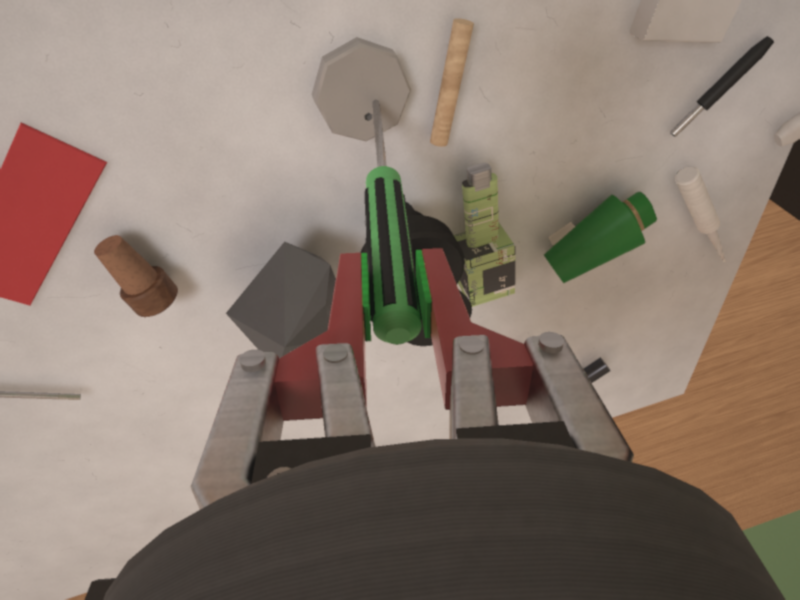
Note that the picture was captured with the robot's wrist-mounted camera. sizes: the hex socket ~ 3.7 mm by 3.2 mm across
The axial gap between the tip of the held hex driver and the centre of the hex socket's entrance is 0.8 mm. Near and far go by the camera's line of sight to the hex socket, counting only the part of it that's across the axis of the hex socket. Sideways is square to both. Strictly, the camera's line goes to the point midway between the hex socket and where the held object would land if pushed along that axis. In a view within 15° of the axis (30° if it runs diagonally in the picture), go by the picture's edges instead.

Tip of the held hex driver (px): [376, 102]
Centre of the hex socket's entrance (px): [368, 116]
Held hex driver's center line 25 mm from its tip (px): [378, 132]
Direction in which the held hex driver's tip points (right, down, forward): [-0.07, -0.69, 0.72]
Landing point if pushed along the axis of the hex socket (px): [375, 102]
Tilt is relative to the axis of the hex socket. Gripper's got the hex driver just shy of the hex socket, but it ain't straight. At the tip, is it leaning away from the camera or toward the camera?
Away
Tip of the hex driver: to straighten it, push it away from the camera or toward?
Toward
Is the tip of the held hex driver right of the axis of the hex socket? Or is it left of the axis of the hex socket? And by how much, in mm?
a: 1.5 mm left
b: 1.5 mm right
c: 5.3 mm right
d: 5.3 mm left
c
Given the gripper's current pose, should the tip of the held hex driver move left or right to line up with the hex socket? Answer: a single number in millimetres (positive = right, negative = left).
-5.3
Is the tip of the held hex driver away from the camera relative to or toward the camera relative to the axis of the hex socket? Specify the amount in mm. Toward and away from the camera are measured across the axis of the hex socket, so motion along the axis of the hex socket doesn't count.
3.8 mm toward
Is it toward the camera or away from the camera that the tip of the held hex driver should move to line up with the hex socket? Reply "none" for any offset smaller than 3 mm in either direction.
Away
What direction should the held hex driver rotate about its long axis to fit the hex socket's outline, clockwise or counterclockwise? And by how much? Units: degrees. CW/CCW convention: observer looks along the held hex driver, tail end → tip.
Hard to tell from this view: probably between 32.0 deg clockwise and 0.0 deg. A closer look or another angle would help.
